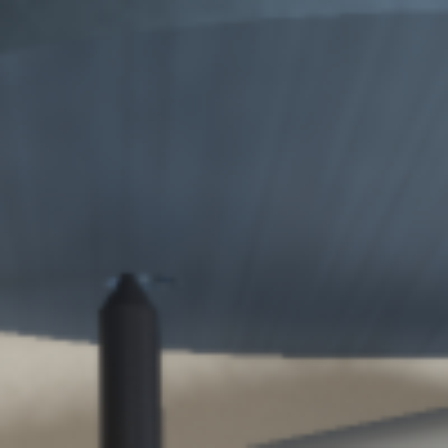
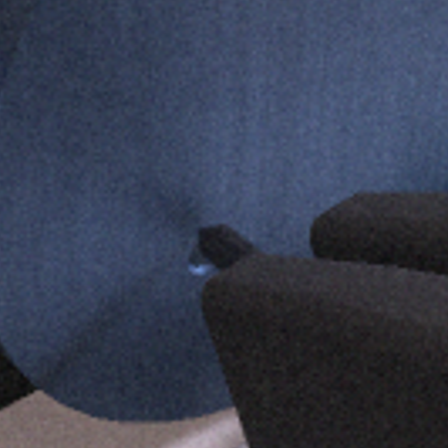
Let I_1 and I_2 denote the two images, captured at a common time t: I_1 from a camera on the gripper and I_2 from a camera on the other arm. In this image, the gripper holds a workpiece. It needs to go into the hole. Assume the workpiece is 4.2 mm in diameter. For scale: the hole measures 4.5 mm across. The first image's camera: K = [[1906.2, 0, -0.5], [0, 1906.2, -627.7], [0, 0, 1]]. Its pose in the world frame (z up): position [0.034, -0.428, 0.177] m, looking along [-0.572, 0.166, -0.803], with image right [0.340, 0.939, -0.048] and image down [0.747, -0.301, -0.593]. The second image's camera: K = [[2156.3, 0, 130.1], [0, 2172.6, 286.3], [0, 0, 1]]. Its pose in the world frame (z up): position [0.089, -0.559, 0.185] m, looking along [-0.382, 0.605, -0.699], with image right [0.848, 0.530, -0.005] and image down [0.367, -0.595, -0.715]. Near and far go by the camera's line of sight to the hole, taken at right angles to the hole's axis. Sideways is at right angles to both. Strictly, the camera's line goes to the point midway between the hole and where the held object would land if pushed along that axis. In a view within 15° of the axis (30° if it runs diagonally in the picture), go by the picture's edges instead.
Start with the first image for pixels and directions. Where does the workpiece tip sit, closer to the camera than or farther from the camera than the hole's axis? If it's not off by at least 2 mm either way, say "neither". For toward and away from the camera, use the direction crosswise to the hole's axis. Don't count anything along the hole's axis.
closer

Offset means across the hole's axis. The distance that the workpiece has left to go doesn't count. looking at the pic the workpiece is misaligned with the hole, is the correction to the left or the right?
to the right

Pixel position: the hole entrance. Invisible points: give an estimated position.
(144, 283)

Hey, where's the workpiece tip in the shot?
(127, 275)

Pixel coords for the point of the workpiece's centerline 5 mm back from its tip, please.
(129, 353)

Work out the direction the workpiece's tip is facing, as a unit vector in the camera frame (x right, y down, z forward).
[0.02, -0.74, 0.67]

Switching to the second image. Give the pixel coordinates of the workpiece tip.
(201, 230)

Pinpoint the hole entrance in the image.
(208, 252)

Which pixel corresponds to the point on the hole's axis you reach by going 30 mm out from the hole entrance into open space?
(400, 422)

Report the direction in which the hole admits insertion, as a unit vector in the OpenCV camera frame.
[-0.60, -0.56, 0.57]

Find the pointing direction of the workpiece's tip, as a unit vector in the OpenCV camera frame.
[-0.60, -0.48, 0.64]

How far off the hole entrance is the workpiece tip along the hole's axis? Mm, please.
0.2 mm

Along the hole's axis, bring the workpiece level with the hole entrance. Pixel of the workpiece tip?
(200, 229)

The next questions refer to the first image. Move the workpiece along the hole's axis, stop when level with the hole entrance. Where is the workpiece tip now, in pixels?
(127, 272)

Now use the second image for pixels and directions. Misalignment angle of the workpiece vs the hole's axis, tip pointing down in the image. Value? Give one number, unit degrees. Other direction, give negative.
3
